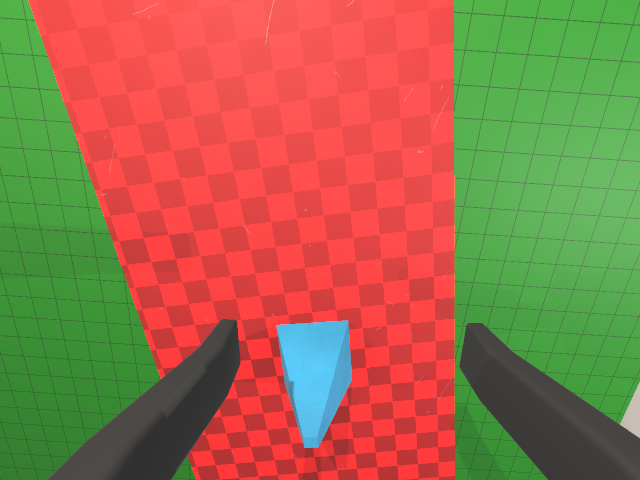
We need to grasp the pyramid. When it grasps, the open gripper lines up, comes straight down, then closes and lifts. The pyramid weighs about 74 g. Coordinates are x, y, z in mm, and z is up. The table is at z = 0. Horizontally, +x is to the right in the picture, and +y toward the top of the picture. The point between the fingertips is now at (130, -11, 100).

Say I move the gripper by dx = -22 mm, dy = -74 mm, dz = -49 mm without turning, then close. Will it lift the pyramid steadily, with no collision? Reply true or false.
true

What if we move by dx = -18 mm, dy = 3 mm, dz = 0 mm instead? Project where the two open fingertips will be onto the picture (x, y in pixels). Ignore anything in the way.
(189, 336) and (413, 339)

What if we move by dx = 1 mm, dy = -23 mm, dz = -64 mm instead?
(271, 309) and (412, 311)

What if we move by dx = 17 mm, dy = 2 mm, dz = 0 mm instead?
(283, 339) and (509, 343)

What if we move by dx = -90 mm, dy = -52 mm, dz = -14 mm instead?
(68, 415) and (243, 419)
